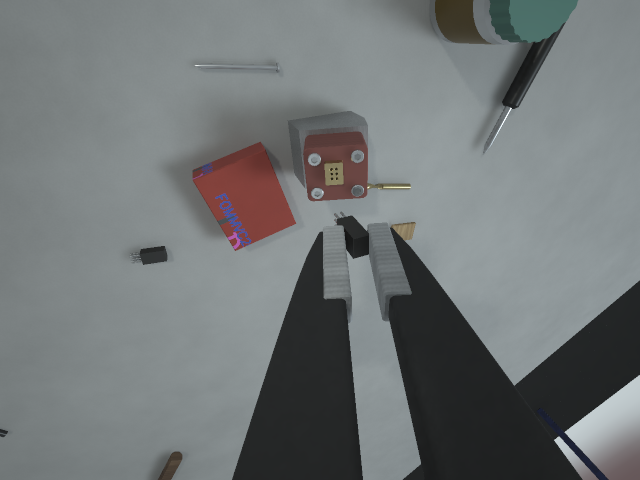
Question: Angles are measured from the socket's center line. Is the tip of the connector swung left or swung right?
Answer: It's swung left.
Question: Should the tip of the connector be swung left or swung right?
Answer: It should be swung right.
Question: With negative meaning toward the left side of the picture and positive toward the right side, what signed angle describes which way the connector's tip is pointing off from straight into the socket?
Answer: -19°
